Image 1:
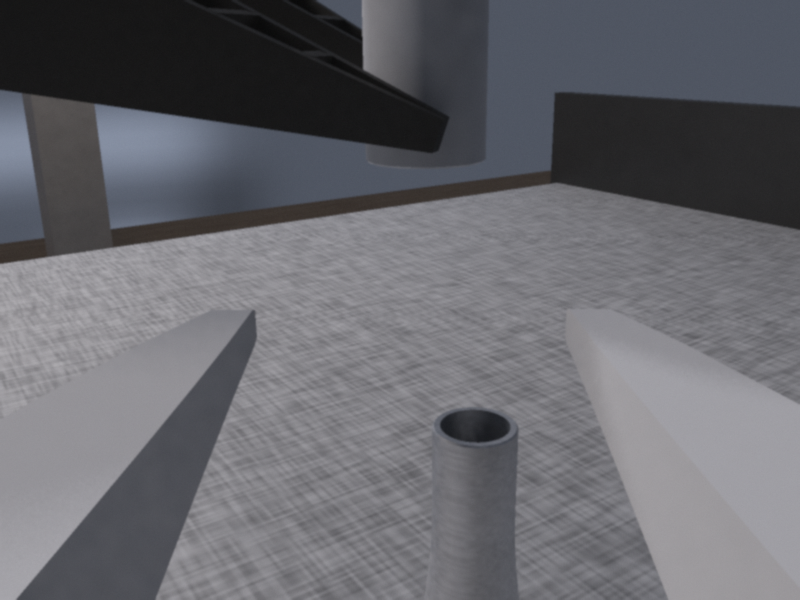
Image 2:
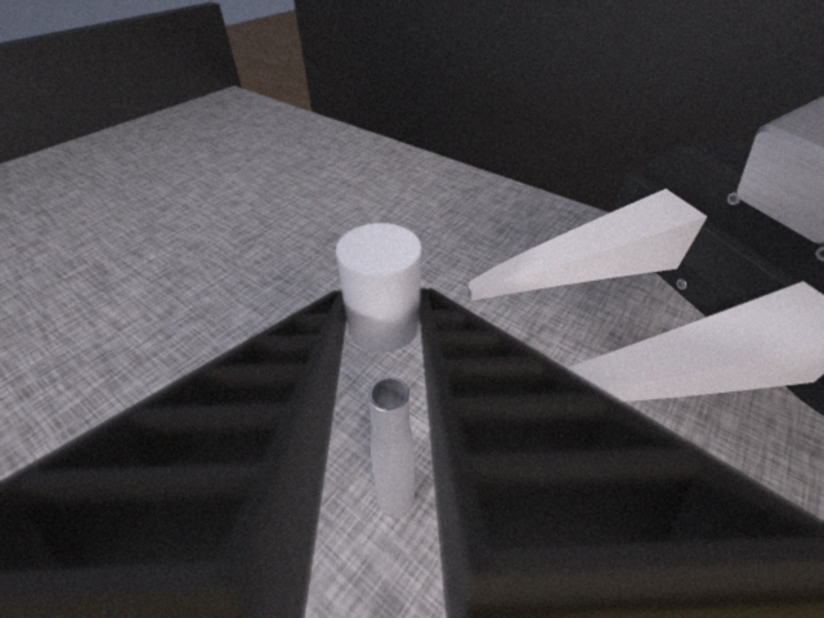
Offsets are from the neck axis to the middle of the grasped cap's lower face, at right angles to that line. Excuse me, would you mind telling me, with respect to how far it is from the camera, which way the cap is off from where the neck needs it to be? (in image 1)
Too far from the camera
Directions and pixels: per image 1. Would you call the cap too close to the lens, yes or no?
No
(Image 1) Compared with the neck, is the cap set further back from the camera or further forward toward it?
Further back
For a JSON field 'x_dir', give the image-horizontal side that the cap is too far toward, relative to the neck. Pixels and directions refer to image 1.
left
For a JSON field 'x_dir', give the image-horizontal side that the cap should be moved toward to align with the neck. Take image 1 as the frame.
right
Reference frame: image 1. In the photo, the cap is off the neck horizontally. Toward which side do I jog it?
The right side
